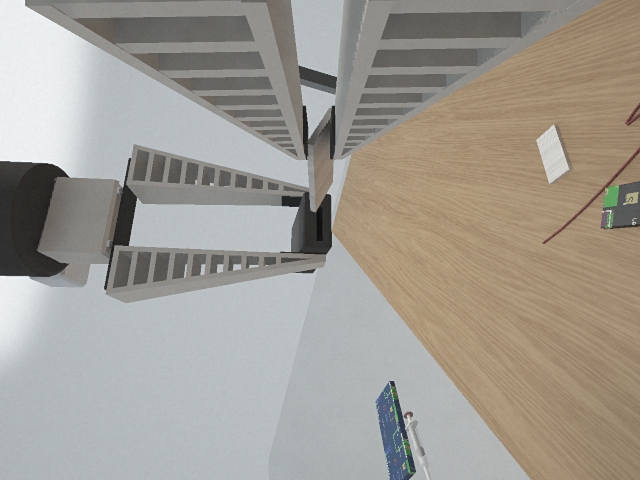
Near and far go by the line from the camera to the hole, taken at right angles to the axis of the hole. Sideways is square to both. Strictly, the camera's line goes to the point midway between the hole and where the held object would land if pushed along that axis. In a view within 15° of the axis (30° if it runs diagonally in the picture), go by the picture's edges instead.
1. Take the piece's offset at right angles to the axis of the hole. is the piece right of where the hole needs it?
no
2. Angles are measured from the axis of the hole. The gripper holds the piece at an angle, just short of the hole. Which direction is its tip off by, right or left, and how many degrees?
Right, 13 degrees
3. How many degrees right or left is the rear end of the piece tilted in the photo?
13° left.
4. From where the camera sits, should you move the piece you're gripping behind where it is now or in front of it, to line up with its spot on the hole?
In front
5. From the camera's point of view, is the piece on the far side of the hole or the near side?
The far side
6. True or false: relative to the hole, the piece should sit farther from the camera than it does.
False
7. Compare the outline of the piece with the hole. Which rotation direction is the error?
Clockwise
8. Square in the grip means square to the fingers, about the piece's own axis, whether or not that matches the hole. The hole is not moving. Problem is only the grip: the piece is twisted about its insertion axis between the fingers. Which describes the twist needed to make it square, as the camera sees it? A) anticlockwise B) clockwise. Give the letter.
A
